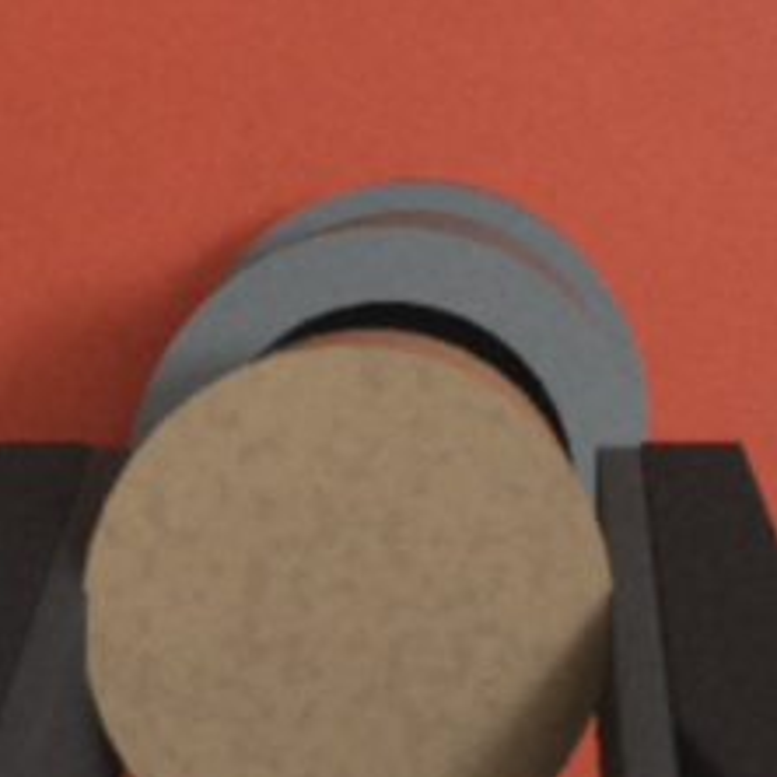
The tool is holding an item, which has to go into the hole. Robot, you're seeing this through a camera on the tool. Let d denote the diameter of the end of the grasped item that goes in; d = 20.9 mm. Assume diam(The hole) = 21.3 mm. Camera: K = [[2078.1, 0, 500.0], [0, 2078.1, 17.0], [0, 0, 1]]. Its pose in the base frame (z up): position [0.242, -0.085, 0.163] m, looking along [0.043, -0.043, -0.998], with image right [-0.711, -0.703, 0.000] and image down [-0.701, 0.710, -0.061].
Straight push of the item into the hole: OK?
Yes. It's lined up and straight, so guide it straight in.
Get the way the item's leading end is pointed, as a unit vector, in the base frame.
[0.00, 0.00, -1.00]
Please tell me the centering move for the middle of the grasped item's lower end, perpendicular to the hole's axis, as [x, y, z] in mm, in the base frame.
[0.0, 0.0, 0.0]
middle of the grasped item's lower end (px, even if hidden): (386, 494)
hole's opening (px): (387, 489)
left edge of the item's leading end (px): (237, 494)
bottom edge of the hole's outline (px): (387, 680)
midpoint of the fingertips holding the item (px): (367, 558)
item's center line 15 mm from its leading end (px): (369, 546)
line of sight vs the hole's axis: 10°
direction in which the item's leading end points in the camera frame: [0.00, 0.06, 1.00]
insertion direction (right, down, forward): [0.00, 0.06, 1.00]
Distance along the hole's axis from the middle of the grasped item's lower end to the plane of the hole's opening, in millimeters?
Unclear when looking along the axis: about 0 to 12 mm. A look from the side would help.
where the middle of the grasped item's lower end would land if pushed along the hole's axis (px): (387, 489)
